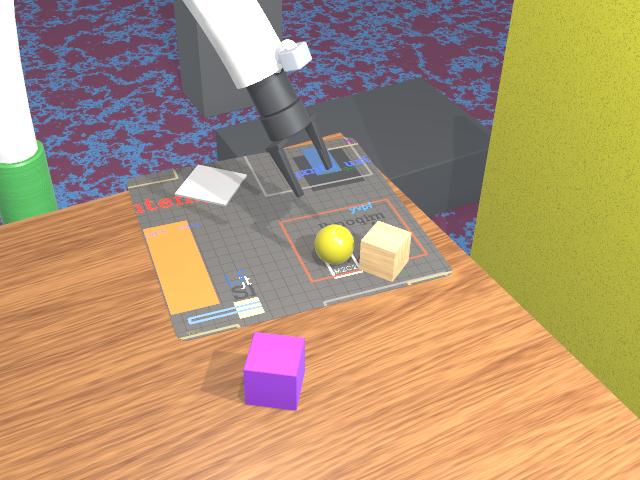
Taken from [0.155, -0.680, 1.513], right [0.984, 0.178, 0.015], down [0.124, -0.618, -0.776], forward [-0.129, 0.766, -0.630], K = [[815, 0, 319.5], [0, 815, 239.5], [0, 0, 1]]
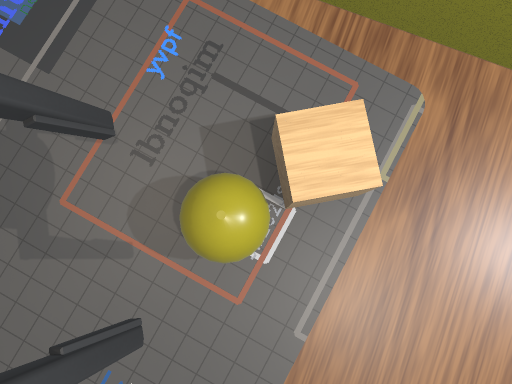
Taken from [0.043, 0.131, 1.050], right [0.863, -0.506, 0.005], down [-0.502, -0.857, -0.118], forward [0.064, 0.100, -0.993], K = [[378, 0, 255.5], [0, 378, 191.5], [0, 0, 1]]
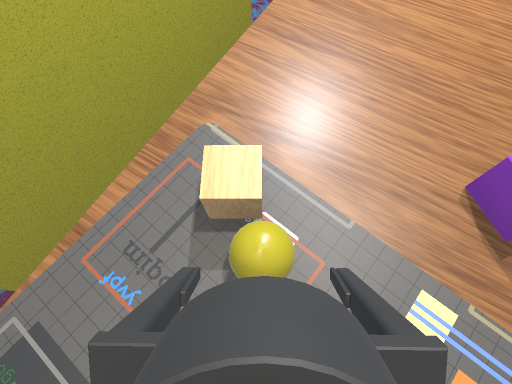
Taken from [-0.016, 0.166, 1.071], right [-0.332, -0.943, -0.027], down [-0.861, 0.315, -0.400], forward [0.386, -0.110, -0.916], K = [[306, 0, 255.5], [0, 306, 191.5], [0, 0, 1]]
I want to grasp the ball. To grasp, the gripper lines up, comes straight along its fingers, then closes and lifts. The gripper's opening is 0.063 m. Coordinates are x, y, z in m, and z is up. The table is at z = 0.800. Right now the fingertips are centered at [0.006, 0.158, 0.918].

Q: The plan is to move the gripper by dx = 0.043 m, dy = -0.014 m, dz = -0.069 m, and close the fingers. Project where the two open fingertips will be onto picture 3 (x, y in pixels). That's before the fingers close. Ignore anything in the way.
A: [220, 225] and [304, 225]

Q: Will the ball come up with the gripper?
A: No

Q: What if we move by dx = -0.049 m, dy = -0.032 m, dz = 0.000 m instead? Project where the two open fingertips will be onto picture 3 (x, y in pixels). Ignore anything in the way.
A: [298, 353] and [443, 355]

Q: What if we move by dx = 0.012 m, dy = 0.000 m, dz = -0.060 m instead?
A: [212, 268] and [304, 269]

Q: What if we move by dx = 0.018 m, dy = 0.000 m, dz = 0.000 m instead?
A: [190, 238] and [313, 238]

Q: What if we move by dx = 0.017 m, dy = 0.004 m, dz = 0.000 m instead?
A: [183, 242] and [307, 243]

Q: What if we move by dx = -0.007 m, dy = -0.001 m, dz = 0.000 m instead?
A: [206, 284] and [338, 285]

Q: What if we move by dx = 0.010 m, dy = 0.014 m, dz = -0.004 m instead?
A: [170, 264] and [294, 265]

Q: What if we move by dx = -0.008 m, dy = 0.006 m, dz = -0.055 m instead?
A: [210, 301] and [309, 302]

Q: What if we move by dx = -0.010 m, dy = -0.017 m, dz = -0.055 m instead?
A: [246, 291] and [344, 292]
